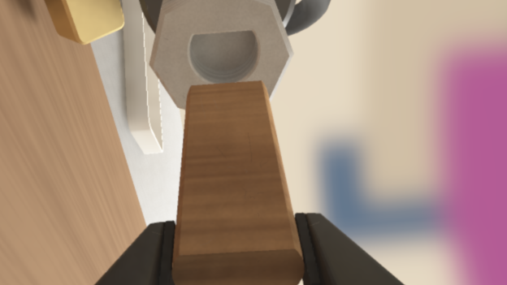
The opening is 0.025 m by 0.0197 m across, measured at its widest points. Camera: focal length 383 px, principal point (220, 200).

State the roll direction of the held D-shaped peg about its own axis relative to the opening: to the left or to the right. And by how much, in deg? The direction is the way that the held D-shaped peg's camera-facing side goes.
0 degrees

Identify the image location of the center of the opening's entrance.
(223, 53)

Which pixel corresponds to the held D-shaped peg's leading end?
(227, 104)

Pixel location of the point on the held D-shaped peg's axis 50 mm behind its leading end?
(235, 232)

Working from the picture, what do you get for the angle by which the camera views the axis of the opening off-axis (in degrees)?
24 degrees

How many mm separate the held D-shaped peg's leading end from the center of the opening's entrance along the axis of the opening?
34.9 mm

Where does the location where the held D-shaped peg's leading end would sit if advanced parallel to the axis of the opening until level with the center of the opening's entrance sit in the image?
(224, 53)
